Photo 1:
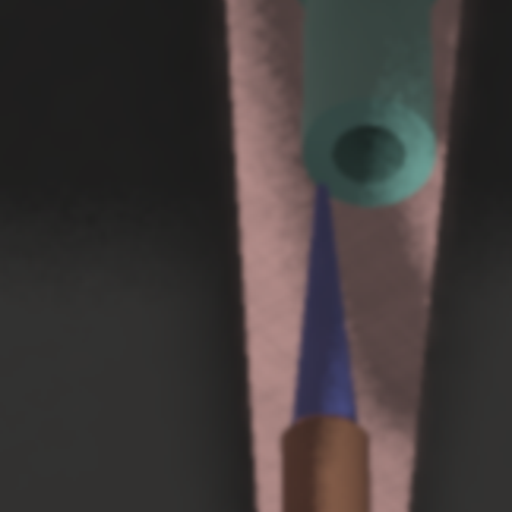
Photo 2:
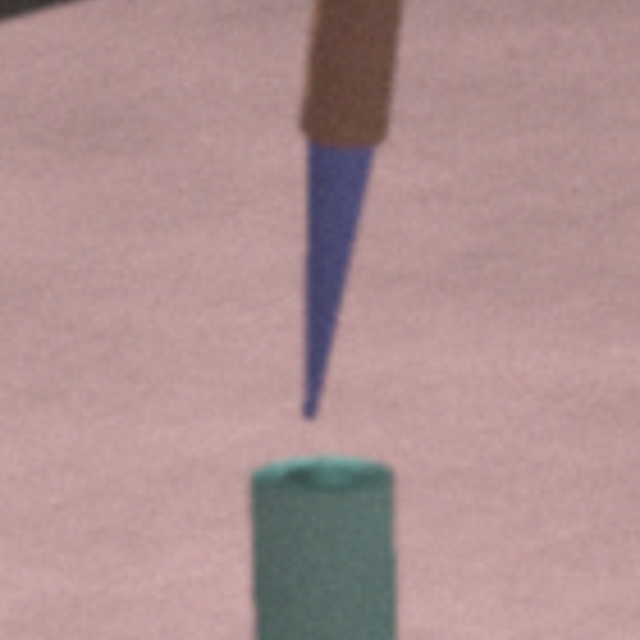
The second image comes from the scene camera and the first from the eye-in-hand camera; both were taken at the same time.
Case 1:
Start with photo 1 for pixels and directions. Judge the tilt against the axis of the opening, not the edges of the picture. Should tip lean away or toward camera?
away

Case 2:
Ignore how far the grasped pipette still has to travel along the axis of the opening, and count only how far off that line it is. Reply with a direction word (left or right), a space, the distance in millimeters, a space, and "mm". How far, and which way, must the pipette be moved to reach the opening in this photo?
right 6 mm

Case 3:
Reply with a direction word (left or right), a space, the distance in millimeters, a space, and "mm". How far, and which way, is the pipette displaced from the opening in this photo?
left 6 mm

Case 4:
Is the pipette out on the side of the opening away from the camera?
No

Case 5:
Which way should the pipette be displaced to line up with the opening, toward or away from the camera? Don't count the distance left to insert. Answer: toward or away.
away

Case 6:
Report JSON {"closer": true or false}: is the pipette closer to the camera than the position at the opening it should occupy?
{"closer": true}
